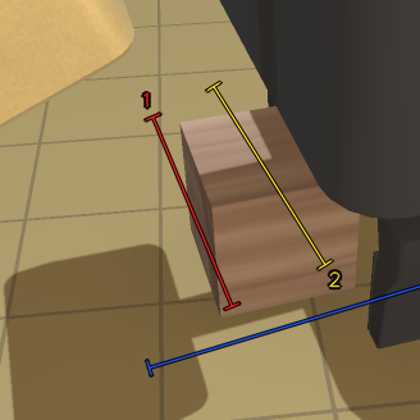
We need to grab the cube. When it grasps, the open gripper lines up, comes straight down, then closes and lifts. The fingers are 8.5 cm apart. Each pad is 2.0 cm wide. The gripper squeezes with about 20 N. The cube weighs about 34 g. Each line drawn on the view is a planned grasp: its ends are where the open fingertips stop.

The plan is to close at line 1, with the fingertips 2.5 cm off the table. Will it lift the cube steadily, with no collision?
Yes.
